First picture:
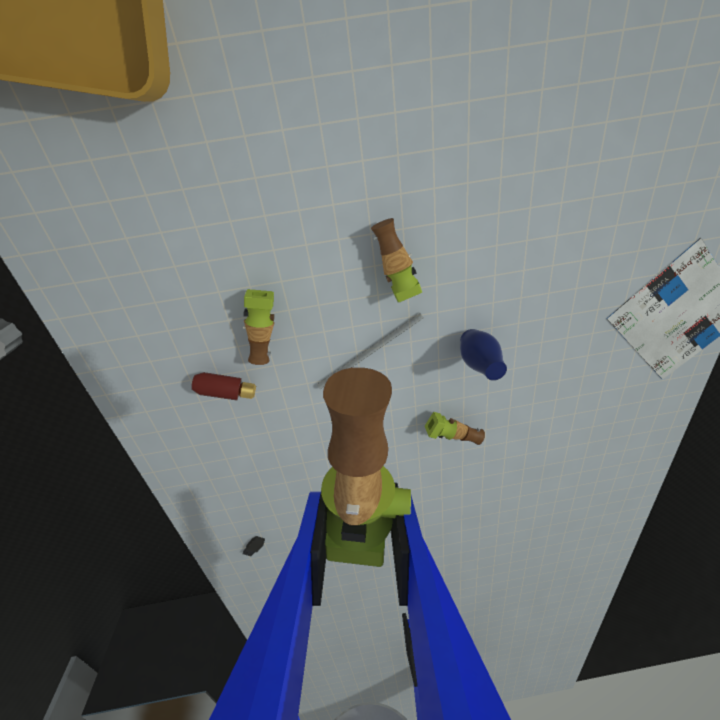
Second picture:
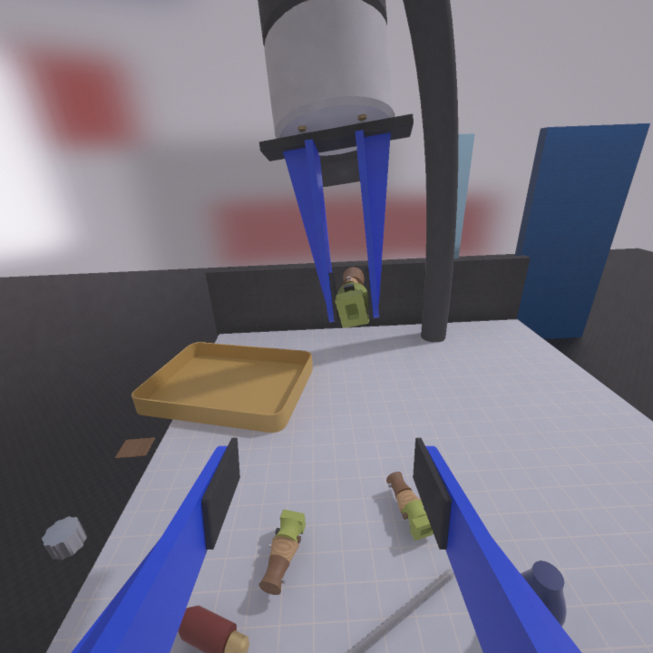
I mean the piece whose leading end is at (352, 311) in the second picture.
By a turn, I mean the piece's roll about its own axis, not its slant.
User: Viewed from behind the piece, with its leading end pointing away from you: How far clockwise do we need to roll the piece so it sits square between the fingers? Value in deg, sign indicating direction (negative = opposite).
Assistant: -7
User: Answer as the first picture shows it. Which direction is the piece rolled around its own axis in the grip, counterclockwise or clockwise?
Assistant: clockwise
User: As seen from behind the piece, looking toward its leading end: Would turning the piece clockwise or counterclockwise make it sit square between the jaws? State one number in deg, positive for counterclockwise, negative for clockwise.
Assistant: 7
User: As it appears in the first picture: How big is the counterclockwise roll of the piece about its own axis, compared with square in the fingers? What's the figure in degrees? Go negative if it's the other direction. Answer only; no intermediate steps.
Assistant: -7
